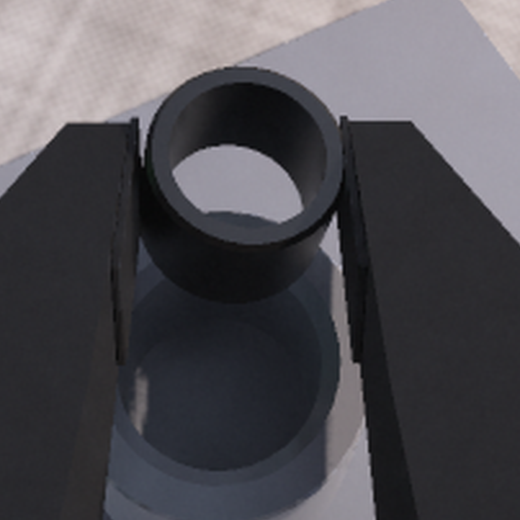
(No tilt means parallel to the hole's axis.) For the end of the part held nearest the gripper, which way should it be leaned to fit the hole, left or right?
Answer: left
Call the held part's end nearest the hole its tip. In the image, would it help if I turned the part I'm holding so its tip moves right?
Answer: Yes
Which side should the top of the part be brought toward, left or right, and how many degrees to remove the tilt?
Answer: Left, 6°
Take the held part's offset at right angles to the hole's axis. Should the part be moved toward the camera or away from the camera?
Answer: toward the camera
